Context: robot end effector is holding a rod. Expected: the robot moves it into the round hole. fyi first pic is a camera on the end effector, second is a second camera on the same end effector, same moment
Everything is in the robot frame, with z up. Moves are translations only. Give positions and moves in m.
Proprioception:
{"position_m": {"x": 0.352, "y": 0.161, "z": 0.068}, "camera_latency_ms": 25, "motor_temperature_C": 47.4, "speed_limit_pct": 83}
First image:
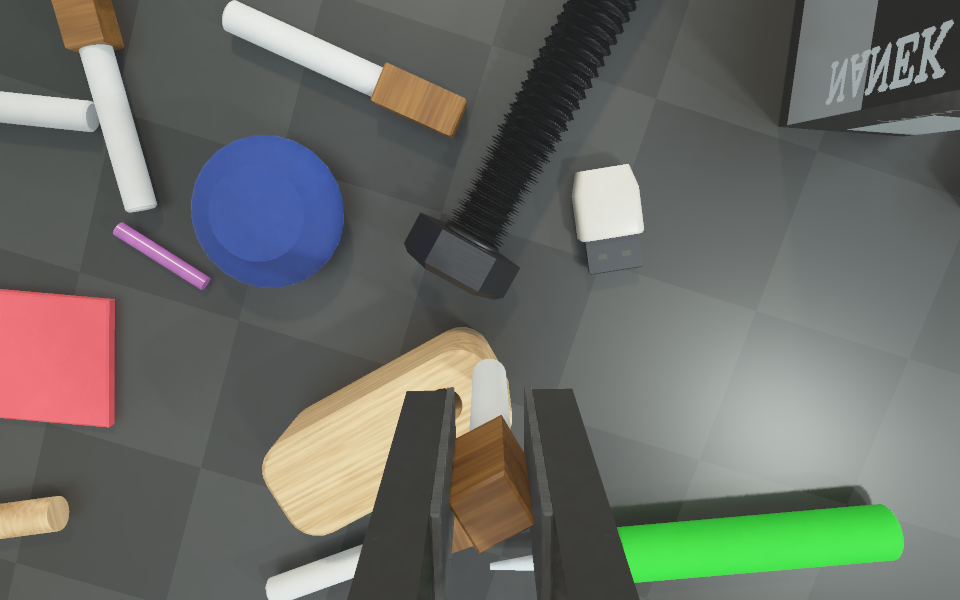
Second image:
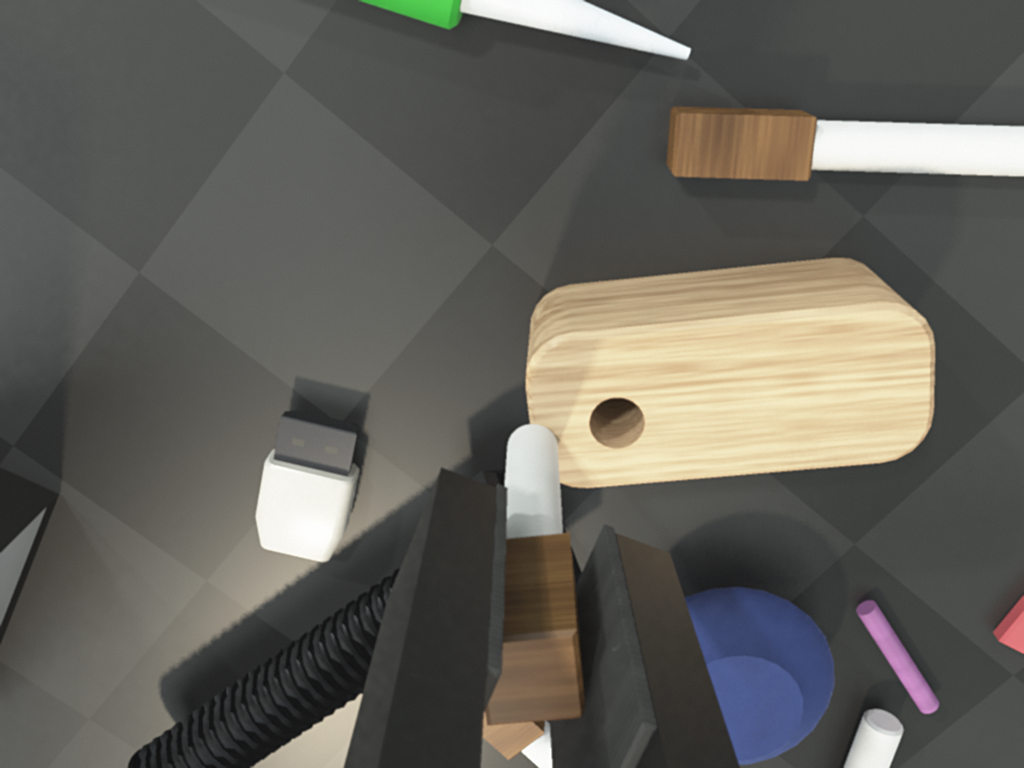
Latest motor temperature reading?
47.4 C
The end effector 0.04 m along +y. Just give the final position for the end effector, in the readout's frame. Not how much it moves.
{"x": 0.352, "y": 0.201, "z": 0.068}
